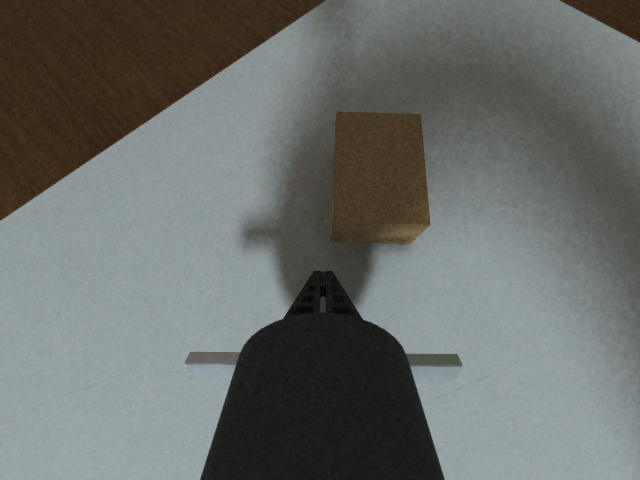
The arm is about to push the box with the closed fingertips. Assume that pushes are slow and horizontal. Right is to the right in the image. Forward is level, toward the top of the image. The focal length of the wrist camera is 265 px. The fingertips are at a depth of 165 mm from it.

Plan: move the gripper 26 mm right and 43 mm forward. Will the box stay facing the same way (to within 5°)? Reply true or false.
true

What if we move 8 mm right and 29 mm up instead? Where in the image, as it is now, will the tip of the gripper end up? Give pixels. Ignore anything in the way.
(337, 266)

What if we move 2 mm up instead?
(323, 275)

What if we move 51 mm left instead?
(241, 276)
